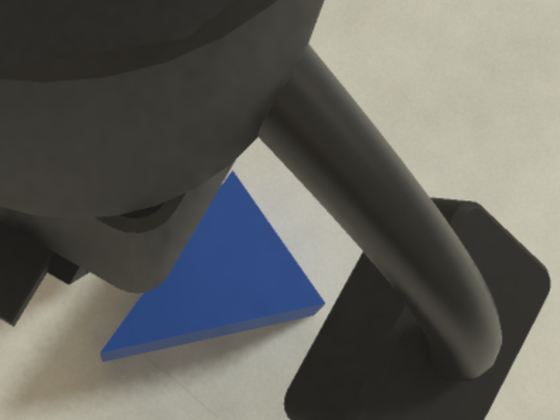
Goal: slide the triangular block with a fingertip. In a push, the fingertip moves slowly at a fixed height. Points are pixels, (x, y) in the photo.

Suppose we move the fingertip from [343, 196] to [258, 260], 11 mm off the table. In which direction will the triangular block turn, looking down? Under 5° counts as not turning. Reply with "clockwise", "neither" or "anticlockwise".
neither
